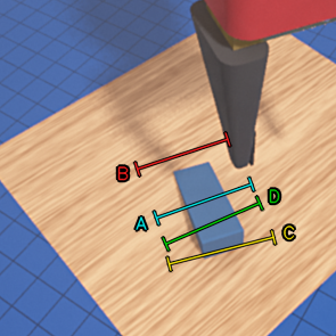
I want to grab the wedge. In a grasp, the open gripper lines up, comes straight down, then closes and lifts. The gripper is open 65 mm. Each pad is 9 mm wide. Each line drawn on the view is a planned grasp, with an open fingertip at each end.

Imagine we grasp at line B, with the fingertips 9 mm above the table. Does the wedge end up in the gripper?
No.
